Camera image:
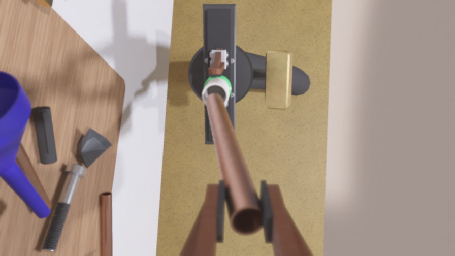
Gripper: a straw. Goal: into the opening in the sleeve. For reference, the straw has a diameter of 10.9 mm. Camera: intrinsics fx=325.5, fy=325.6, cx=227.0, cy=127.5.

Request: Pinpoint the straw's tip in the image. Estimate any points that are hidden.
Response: (214, 101)
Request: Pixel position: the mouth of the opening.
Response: (215, 96)
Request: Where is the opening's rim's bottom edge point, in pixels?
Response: (215, 107)
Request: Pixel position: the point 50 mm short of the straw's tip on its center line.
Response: (223, 132)
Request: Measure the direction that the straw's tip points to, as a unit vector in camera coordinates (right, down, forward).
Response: [-0.12, -0.38, 0.92]
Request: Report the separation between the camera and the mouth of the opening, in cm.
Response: 21.8 cm
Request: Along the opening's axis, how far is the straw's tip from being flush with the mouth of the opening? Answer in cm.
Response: Unclear when looking along the axis: about 0.70 to 3.00 cm. A side view would settle it.
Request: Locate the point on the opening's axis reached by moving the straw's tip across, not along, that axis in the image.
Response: (214, 99)
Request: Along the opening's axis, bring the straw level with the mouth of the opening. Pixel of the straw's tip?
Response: (215, 98)
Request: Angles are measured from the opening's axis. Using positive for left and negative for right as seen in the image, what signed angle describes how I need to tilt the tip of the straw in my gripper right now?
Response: -8°
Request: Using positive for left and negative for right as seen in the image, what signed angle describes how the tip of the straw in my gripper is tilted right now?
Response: 8°
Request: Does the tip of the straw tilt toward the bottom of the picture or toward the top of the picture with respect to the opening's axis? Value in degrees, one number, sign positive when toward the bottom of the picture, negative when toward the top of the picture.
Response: -8
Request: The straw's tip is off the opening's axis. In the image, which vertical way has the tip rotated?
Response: Up
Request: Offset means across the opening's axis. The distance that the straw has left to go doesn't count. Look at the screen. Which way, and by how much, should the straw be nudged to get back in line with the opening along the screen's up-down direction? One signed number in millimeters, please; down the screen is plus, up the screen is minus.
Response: -1.7 mm
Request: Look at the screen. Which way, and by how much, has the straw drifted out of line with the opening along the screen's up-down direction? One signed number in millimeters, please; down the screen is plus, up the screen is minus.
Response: +1.7 mm
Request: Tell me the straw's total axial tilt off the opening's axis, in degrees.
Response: 11°
